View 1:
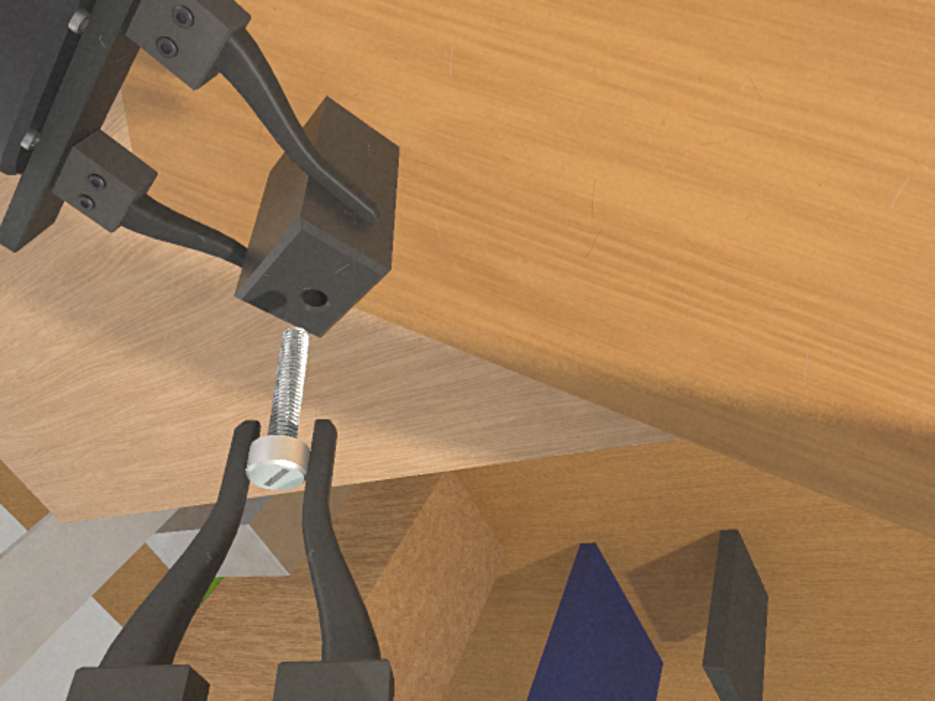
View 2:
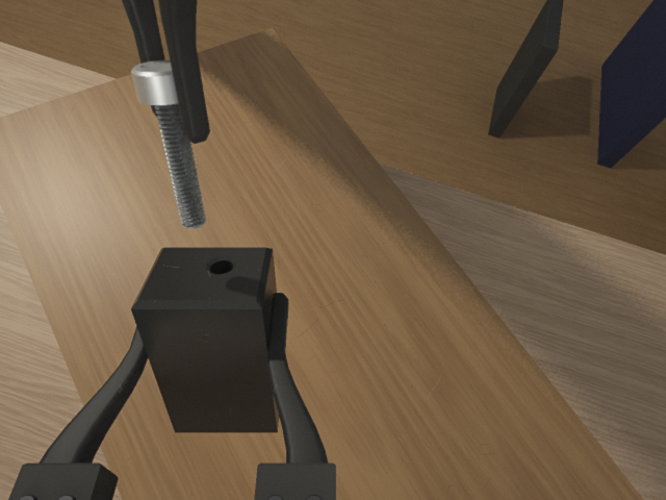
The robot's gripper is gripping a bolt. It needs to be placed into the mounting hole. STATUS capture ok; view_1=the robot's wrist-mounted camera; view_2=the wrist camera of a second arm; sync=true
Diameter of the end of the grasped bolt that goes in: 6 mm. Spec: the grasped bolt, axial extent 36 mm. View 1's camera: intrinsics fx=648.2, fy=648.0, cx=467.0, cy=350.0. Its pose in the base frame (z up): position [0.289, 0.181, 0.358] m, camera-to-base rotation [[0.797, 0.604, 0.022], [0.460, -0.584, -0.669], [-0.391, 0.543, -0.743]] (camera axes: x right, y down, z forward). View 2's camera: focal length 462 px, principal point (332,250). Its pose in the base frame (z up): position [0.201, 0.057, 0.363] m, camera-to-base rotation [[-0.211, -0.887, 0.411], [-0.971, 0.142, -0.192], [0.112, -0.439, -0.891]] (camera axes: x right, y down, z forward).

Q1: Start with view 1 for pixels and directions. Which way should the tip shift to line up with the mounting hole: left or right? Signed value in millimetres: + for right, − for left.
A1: 2.6

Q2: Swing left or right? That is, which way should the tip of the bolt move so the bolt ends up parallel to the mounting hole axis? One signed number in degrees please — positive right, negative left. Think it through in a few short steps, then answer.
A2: Tip at (296,335)
30 mm back along its center line: (280,450)
If it were straight, that would be at (274,449)
The difference has a component of 5.6 px right
At about 5.26 px/mm, that's 5.6 / 5.26 = 1.1 mm
Its back end leans asin(1.1 / 30) = 2° that way, so its tip points left
Answer: 2

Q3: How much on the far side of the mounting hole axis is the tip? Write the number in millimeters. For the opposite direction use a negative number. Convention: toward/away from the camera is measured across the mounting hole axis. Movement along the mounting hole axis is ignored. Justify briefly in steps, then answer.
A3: View 1: tip at (296,335), mounting hole at (314,300)
View 2: tip at (193,222), mounting hole at (221,264)
Let g be the gap along the axis, d the offset away from view 1's camera, and s the offset to the right in view 1
s ≈ -2.6 mm
In view 1 it looks 8.4 mm out along the axis: 0.72 g + 0.69 d + 0.01 s = 8.4
In view 2 it looks -4.5 mm across the axis (right is positive): 0.99 d - 0.12 s = -4.5
Solving: g = 16.4 mm, d = -4.9 mm
Answer: -4.9

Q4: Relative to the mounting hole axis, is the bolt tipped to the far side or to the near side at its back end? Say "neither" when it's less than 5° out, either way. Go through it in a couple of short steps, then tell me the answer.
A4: Tip at (296,335)
30 mm back along its center line: (280,450)
If it were straight, that would be at (274,449)
The difference has a component of 0.4 px to the far side
At about 2.64 px/mm, that's 0.4 / 2.64 = 0.2 mm
Its back end leans asin(0.2 / 30) = 0° that way
Answer: neither
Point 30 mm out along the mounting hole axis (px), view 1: (297,398)
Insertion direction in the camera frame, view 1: [-0.03, -0.76, 0.65]
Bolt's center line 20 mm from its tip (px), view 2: (177,143)
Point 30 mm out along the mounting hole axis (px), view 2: (202,162)
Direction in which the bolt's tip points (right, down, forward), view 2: [0.01, 0.82, 0.57]
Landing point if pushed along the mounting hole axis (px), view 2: (205,275)
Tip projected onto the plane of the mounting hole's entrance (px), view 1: (306,285)
